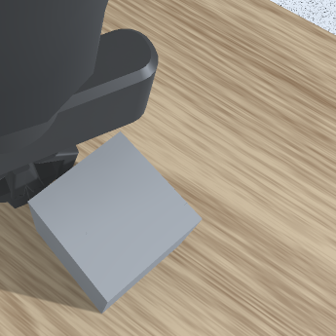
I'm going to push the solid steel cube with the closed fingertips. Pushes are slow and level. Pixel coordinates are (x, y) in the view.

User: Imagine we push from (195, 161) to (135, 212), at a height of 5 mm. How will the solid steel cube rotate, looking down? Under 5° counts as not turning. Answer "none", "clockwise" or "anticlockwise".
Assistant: none
